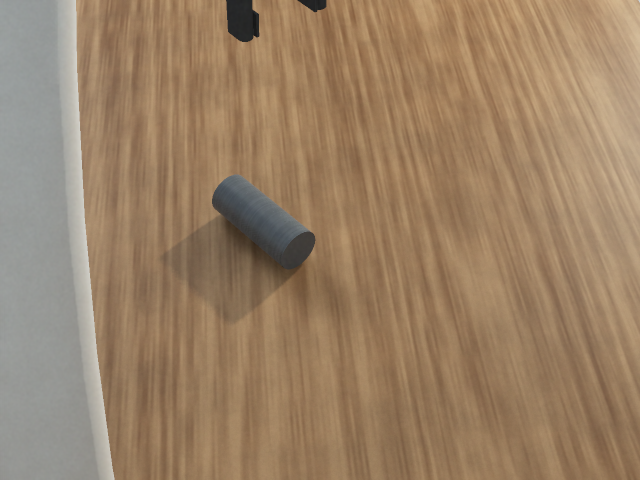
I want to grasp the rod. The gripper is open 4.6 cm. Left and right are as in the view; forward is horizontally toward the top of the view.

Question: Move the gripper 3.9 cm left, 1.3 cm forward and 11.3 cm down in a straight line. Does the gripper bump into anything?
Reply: No
